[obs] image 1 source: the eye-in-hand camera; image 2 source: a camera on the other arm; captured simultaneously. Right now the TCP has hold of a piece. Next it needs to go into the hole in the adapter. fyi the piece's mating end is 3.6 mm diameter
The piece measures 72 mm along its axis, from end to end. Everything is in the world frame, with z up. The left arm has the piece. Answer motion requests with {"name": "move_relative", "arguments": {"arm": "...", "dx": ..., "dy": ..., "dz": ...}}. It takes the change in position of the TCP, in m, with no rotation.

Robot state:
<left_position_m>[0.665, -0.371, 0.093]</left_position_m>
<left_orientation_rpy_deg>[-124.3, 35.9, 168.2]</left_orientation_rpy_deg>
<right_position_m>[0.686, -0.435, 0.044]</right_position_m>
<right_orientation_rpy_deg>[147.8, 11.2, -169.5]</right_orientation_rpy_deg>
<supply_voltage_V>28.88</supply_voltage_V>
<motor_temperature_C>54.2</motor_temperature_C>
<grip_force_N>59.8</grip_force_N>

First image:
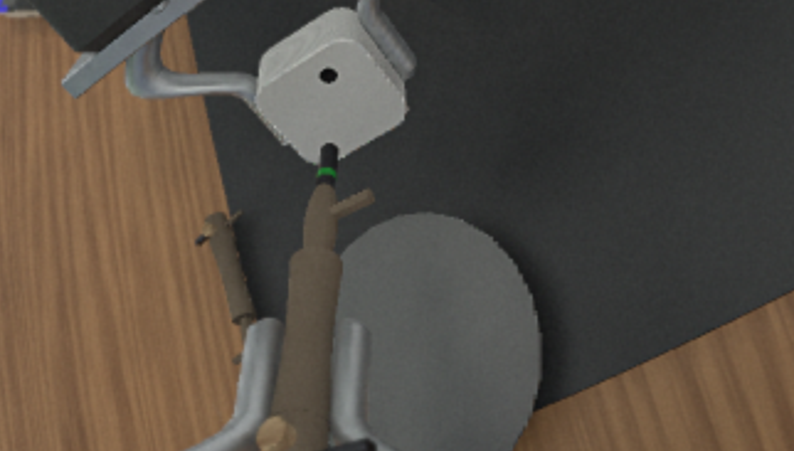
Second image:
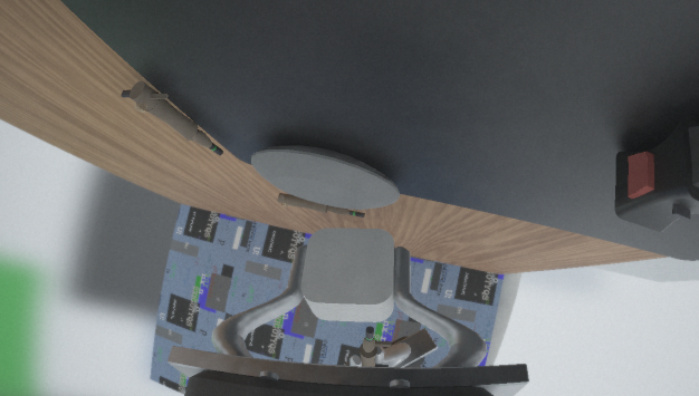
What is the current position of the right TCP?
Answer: [0.686, -0.435, 0.044]
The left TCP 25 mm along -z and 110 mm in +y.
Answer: {"name": "move_relative", "arguments": {"arm": "left", "dx": 0.000, "dy": 0.110, "dz": -0.025}}
